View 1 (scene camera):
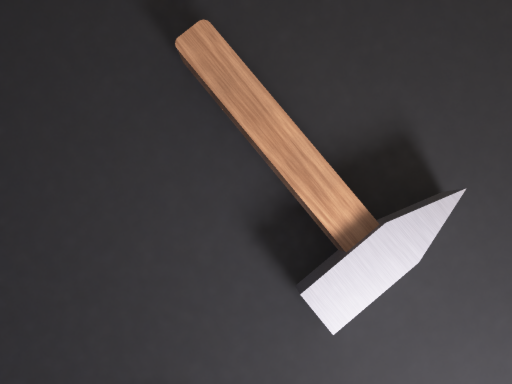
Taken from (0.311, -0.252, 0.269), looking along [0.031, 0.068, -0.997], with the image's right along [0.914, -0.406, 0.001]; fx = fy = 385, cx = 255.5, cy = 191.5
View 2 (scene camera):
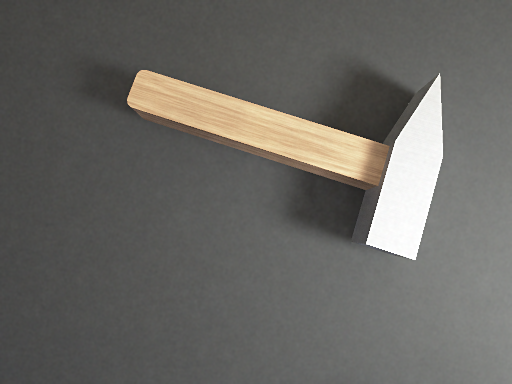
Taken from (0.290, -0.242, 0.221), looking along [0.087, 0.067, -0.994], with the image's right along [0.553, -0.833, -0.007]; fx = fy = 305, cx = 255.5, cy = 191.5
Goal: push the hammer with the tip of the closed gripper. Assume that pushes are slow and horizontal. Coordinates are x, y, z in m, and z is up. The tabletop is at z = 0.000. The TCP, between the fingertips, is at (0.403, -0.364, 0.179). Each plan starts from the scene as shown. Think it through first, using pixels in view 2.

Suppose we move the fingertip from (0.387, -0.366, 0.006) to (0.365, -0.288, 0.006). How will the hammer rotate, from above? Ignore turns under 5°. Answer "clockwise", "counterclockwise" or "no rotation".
Center of mass: (386, 176)
Path: (481, 208) to (369, 172)
Looking along the push, its line passes 0.001 m right of the center of mass.
That leaves almost no lever to turn it.
Answer: no rotation

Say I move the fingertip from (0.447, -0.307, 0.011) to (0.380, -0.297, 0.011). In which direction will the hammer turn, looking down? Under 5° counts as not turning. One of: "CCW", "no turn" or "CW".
Center of mass: (386, 176)
Path: (454, 92) to (394, 161)
Looking along the push, its line passes 0.002 m right of the center of mass.
The fingertip meets that side 50° from head-on, so it slides along it, and the force ends up right of the center of mass.
That turns it counterclockwise.
Answer: CCW

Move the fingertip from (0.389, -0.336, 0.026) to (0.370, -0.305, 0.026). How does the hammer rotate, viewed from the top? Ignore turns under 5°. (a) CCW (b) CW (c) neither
Center of mass: (386, 176)
Path: (463, 177) to (407, 175)
Looking along the push, its line passes 0.001 m left of the center of mass.
That leaves almost no lever to turn it.
Answer: c

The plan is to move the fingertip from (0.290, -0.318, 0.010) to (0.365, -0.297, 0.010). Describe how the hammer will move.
Center of mass: (386, 176)
Path: (351, 287) to (382, 178)
The line of the push goes through the center of mass.
That leaves almost no lever to turn it.
Answer: It slides along with almost no turn.
